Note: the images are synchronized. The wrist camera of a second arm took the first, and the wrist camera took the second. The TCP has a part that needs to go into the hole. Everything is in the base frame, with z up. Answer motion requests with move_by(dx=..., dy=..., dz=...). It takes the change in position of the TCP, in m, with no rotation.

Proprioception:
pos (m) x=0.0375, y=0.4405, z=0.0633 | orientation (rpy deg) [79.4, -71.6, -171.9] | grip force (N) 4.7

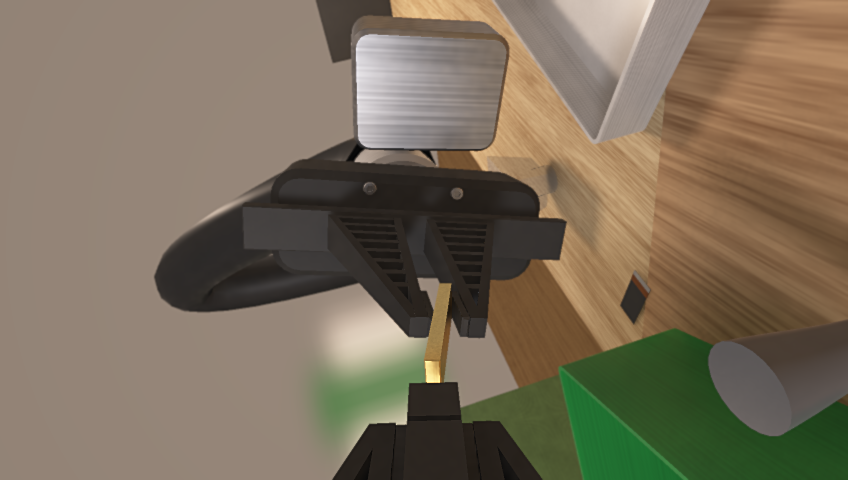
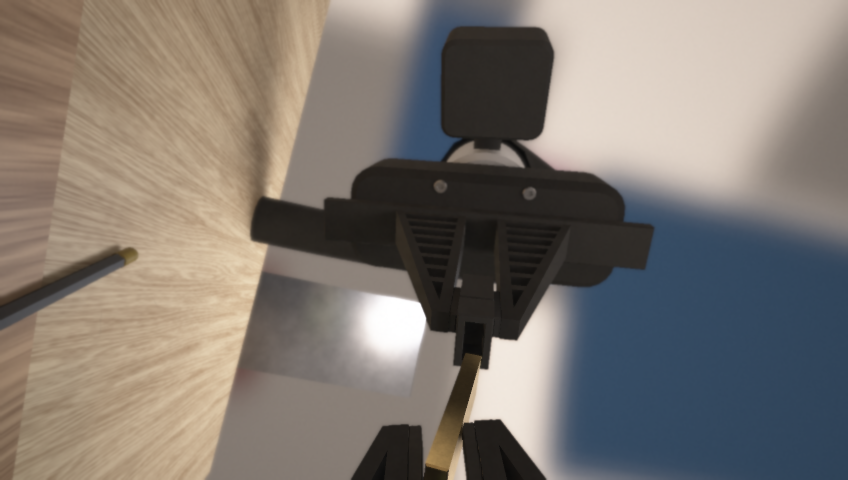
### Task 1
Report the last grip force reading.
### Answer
4.7 N

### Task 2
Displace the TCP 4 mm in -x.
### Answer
move_by(dx=-0.0040, dy=0.0000, dz=0.0000)
